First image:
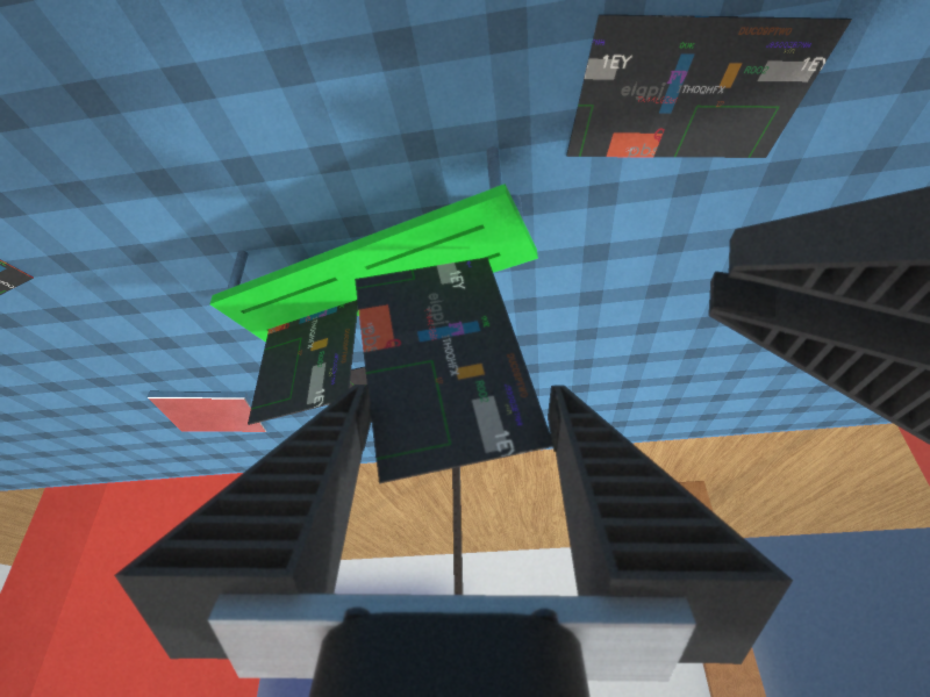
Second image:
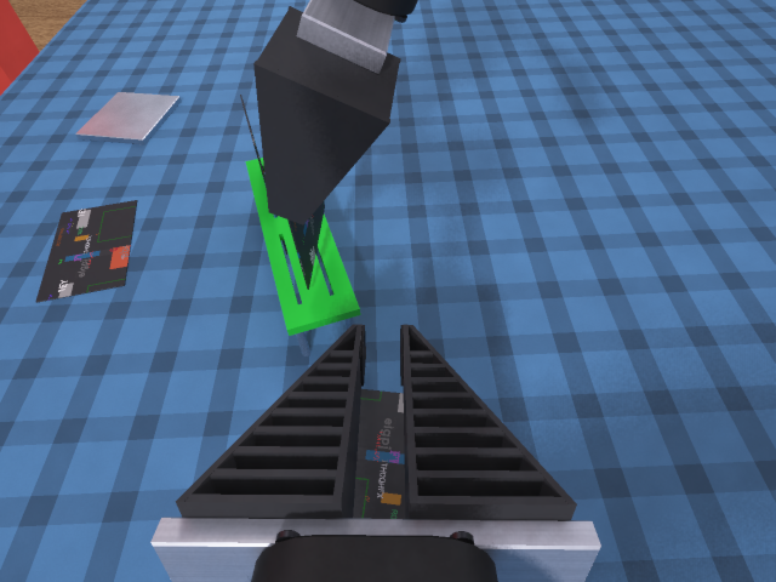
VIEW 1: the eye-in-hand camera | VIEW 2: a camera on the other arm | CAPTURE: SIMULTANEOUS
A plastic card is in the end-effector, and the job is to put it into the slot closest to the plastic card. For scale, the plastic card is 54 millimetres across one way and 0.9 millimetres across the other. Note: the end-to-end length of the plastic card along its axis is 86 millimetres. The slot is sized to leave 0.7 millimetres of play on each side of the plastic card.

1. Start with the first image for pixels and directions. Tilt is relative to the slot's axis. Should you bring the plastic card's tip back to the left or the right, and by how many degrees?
The right, 10°
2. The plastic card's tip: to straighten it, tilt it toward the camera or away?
Toward, by 5°.
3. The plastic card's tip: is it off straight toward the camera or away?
Away, by 5°.
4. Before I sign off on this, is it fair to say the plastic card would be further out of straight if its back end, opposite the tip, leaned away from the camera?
No
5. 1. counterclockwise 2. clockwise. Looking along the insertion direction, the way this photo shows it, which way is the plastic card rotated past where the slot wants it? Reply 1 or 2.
2
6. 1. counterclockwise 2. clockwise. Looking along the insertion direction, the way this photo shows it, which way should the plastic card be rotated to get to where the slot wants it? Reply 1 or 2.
1
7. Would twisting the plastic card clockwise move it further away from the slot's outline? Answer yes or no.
Yes
